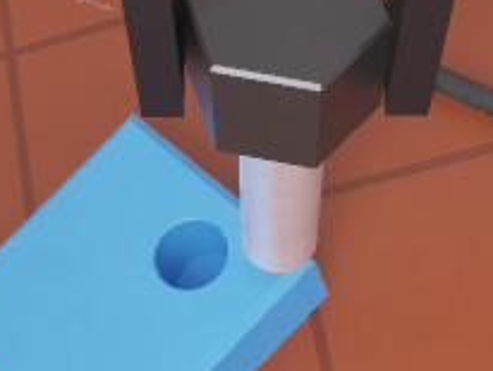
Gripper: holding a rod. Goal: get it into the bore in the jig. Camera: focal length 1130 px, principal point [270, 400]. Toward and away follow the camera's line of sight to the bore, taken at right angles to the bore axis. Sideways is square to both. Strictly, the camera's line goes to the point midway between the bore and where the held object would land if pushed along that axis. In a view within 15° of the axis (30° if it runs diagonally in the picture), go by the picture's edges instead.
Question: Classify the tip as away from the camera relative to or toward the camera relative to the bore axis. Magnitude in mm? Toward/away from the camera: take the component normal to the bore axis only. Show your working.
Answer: Tip at [279, 239], bore at [190, 253]
Gap along the axis ≈ 3.6 mm
Pushed straight in, it lands at [283, 249]
Its miss has a component of 40.2 px toward the camera
Scale that way ≈ 5.56 px/mm
Offset = 40.2 / 5.56 = 7.2 mm
Final answer: toward, 7.2 mm
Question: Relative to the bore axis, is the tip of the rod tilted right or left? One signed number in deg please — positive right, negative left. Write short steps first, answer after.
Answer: Tip at [279, 239]
50 mm back along its center line: [284, 25]
If it were straight, that would be at [196, 50]
The difference has a component of 89.9 px right
At about 8.79 px/mm, that's 89.9 / 8.79 = 10.2 mm
Its tail end leans asin(10.2 / 50) = 12° that way, so its tip points left
Final answer: -12
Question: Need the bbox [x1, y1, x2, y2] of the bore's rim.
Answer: [154, 219, 226, 288]
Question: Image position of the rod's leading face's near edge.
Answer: [295, 269]
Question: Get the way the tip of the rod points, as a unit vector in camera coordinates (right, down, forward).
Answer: [-0.01, 0.35, 0.94]
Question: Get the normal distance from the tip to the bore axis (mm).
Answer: 15.3 mm
